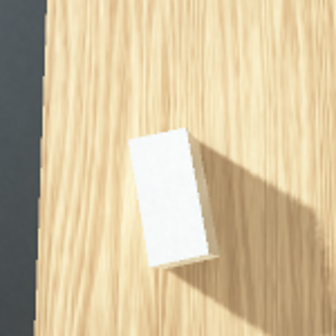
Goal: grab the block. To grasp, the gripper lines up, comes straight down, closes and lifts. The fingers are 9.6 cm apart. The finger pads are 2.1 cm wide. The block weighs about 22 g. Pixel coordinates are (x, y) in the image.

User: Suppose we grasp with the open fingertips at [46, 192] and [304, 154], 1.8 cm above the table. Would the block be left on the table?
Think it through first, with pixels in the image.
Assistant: Way in: clear.
The fingers overlap it by 0.6 cm from their tips.
Width at the pads: 2.0 cm
Once gripped, the pads press on it head-on.
Weight: about 22 g
Center of mass: [175, 199], 0.9 cm horizontally from the middle of where it's gripped
The pads can hold that.
Answer: No.
